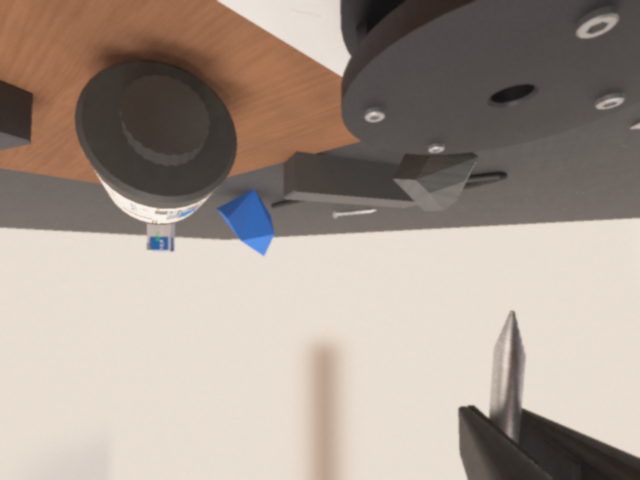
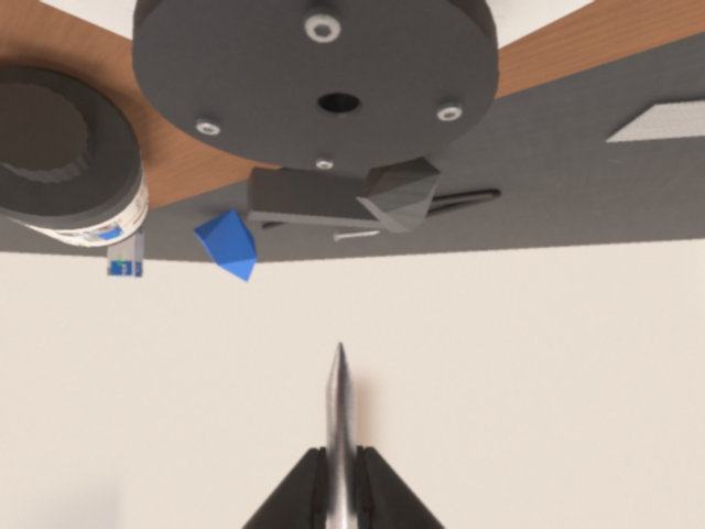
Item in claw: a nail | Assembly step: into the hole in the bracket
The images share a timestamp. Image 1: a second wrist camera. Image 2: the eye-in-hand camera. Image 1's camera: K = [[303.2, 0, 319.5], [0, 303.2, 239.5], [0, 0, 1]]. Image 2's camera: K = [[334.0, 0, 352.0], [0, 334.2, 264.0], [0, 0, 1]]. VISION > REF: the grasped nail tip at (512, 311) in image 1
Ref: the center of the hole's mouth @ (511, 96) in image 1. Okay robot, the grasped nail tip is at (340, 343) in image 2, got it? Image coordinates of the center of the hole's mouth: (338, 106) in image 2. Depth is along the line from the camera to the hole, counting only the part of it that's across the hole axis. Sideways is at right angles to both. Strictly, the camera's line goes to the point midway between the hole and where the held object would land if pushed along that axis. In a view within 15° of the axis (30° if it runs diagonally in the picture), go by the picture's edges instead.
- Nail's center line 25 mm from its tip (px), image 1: (504, 420)
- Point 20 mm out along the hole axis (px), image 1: (515, 190)
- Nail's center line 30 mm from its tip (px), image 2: (341, 485)
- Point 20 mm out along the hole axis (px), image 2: (339, 210)
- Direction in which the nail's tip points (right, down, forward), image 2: [0.00, -0.99, -0.12]
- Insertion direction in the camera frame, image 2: [-0.01, -1.00, 0.06]
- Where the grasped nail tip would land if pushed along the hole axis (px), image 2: (339, 113)
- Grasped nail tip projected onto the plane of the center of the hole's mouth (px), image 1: (504, 103)
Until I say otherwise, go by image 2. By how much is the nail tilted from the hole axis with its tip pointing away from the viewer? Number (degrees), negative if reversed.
-10
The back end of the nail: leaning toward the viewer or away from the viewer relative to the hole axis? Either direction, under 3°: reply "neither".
Away
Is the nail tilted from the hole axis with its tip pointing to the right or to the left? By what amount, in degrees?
0°
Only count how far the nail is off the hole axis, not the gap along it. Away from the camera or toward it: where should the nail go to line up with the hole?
Toward it
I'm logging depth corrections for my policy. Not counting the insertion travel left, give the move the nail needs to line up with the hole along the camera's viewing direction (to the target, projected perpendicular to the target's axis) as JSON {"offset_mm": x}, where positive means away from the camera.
{"offset_mm": -2.8}
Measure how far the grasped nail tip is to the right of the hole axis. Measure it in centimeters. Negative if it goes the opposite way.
0.01
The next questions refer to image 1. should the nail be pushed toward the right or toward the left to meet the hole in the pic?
toward the right
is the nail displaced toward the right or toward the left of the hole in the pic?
toward the left
